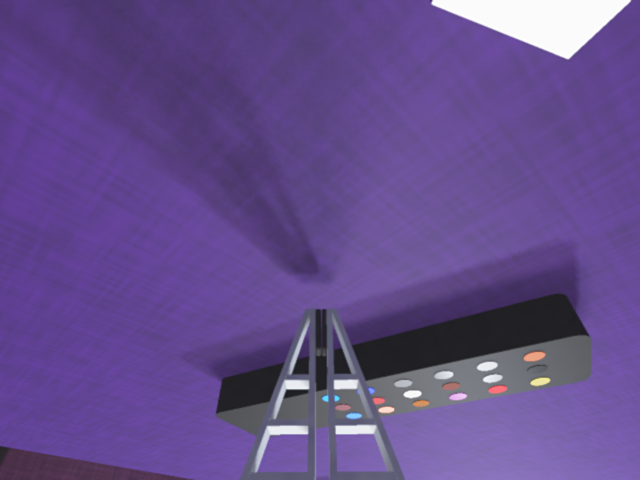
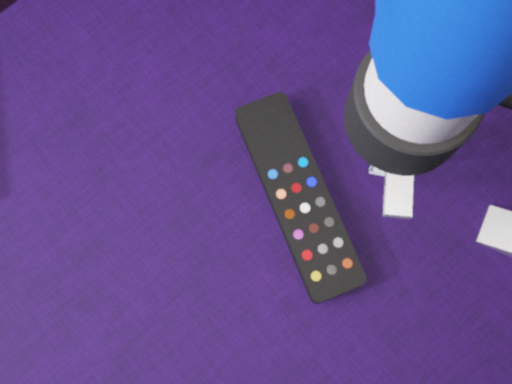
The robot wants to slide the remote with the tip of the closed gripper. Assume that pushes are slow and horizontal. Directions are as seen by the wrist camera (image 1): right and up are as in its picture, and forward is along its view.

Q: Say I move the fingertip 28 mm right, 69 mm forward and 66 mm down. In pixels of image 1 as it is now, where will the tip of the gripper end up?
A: [373, 412]

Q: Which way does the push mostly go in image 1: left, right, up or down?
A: down

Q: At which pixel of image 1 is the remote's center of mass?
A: [382, 379]

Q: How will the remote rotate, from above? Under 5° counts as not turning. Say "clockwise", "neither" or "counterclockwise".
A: counterclockwise

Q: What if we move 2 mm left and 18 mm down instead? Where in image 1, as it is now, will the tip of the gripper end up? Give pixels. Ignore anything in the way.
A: [314, 364]

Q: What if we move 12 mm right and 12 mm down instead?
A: [356, 349]

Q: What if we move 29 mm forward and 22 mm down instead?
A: [320, 351]
